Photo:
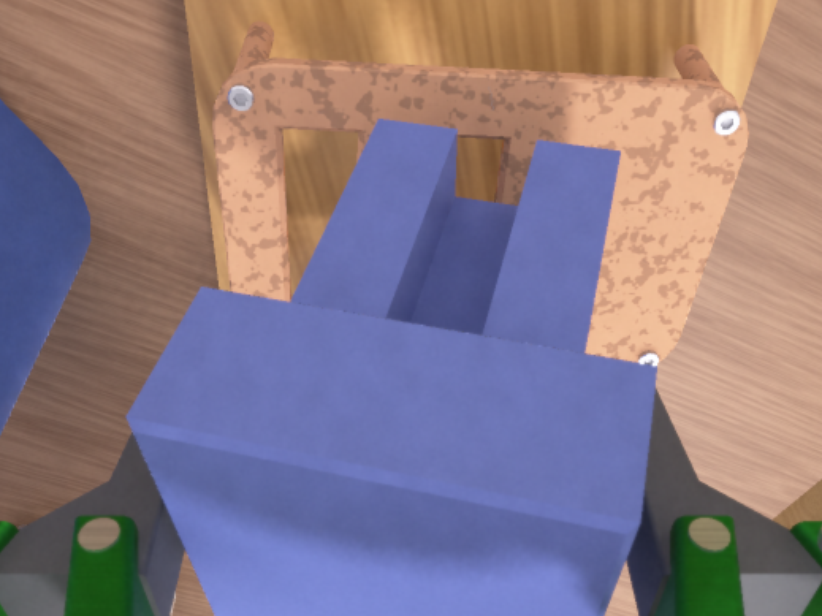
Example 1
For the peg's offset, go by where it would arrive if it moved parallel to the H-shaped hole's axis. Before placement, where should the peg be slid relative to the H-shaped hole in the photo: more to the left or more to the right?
It should be slid more to the left.

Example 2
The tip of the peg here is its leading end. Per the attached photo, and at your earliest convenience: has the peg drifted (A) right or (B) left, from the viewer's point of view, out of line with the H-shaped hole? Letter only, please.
A

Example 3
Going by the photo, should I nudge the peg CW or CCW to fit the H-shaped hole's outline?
Nudge it 3° CW.

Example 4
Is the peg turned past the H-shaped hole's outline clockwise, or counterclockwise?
counterclockwise

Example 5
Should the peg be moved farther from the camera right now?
Yes

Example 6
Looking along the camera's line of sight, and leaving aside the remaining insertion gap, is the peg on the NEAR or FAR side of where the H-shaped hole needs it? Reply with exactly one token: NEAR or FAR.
NEAR

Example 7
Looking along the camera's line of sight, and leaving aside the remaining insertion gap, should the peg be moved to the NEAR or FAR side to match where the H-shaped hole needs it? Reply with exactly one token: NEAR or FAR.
FAR

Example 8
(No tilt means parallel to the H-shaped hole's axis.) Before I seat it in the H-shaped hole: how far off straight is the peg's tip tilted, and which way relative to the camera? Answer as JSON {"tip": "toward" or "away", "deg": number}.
{"tip": "toward", "deg": 7}

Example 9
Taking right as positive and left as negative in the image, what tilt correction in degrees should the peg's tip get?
-15°

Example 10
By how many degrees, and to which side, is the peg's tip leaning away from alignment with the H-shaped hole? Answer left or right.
15 degrees, right
